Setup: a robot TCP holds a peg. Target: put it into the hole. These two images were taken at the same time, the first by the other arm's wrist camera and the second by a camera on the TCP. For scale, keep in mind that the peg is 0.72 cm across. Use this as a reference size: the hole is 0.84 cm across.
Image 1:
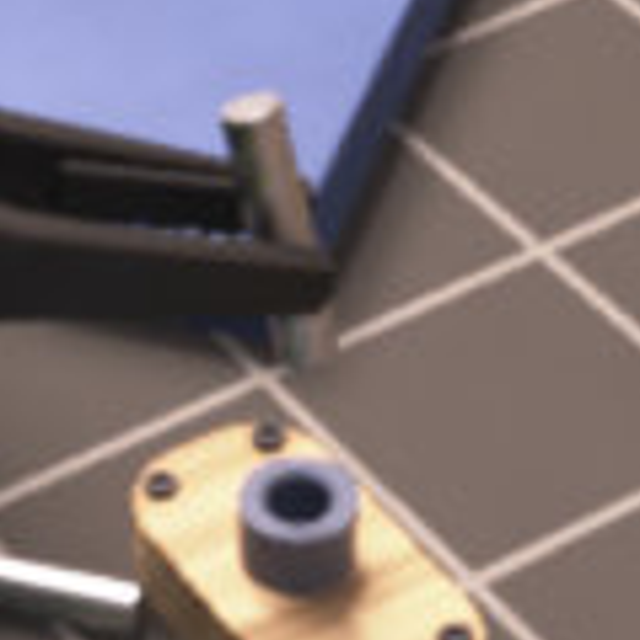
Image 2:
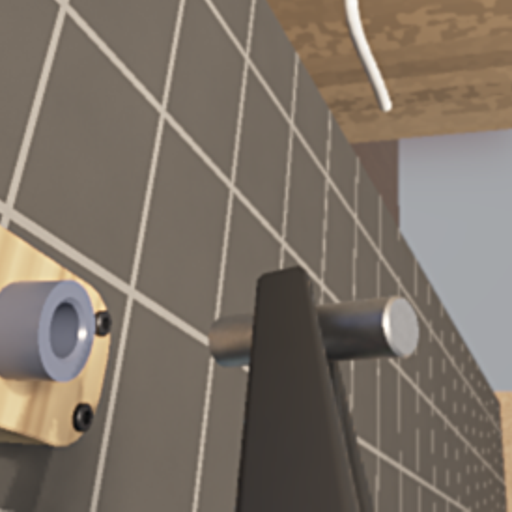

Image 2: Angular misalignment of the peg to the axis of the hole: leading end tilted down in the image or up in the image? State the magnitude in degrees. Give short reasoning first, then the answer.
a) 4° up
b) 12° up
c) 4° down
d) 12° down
Leading end at [224, 341]
30 mm back along its center line: [399, 326]
If it were straight, that would be at [433, 343]
The difference has a component of 17.0 px up in the image
At about 8.36 px/mm, that's 17.0 / 8.36 = 2.0 mm
Its back end leans asin(2.0 / 30) = 4° that way, so its leading end points down in the image
=> c

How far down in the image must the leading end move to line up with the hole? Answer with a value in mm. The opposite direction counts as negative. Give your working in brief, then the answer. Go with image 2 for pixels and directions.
Leading end at [224, 341], hole at [68, 330]
Gap along the axis ≈ 25.4 mm
Pushed straight in, it lands at [77, 339]
Its miss has a component of 9.8 px down in the image
Scale that way ≈ 6.73 px/mm
Offset = 9.8 / 6.73 = 1.5 mm
=> -1.5

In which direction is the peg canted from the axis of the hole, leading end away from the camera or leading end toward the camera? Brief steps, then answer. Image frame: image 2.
If it were straight, the peg would be seen about 66° from end-on
It's seen about 45° from end-on
Its back end leans 66 - 45 = 21° toward the camera, so its leading end points away from the camera
=> away

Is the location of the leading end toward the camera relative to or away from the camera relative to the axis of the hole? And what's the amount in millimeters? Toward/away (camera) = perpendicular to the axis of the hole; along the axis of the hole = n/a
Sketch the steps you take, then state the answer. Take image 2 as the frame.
Image 2: leading end at [224, 341], hole at [68, 330]
Image 1: leading end at [310, 356], hole at [298, 497]
Let g be the gap along the axis, d the offset away from image 2's camera, and s the offset downward in image 2
s ≈ 1.5 mm
In image 2 it looks 22.4 mm out along the axis: 0.82 g + 0.57 d = 22.4
In image 1 it looks 16.3 mm out along the axis: 0.72 g - 0.45 d - 0.53 s = 16.3
Solving: g = 25.4 mm, d = 2.7 mm
=> away, 2.7 mm
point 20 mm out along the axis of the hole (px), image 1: [300, 375]
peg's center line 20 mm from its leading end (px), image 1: [271, 195]
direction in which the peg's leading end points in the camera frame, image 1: [0.25, 0.80, 0.55]
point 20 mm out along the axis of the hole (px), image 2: [183, 330]
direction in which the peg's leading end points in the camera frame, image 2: [-0.71, 0.28, 0.64]
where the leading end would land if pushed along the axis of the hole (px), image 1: [306, 513]

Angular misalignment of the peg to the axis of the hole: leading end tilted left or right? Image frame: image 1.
right

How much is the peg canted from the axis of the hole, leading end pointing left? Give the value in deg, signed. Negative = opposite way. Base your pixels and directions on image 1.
-13
